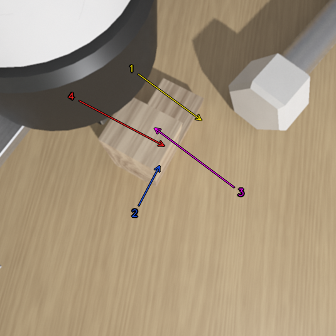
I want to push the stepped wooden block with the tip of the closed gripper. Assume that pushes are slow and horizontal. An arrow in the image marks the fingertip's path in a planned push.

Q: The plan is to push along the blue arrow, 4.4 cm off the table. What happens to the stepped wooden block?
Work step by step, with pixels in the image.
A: The push goes from (138, 205) to (159, 166).
In the image, it goes mostly up.
The center of mass is at (150, 138). Projected to the push's height, it's at (149, 128).
The push's line passes right of the center of mass.
Pushing up, right of the center of mass, turns it counterclockwise.
Answer: It slides, and turns counterclockwise by about 10° (seen from above).
